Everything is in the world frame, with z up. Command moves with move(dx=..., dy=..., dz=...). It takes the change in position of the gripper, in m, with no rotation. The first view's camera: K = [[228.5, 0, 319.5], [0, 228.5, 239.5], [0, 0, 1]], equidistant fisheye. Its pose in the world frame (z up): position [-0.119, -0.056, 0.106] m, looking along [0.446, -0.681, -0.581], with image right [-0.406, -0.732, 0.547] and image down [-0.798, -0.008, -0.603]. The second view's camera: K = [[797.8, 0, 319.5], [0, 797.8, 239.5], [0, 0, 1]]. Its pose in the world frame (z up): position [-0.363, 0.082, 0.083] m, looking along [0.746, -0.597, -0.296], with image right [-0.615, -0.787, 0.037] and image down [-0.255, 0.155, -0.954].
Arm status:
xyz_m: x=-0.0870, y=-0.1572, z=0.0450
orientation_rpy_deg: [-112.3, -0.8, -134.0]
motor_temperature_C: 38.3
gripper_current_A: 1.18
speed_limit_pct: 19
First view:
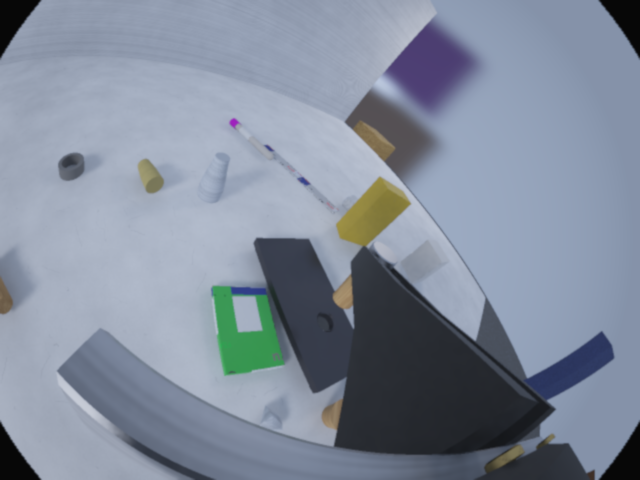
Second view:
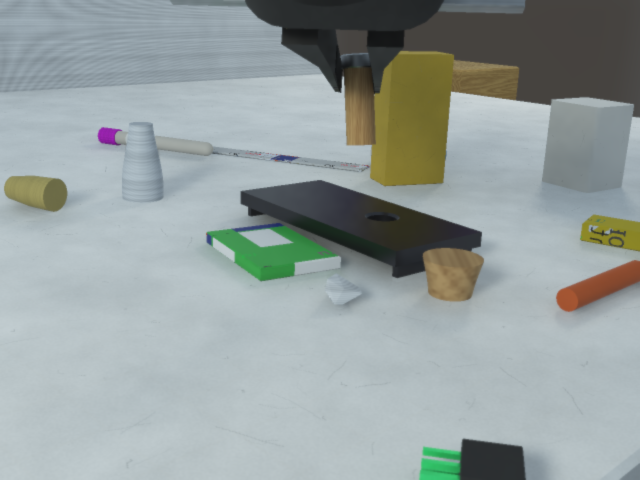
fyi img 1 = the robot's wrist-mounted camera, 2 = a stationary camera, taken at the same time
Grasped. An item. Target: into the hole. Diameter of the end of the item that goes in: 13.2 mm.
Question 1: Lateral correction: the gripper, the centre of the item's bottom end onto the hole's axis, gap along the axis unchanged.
move(dx=-0.0032, dy=-0.0126, dz=0.0000)
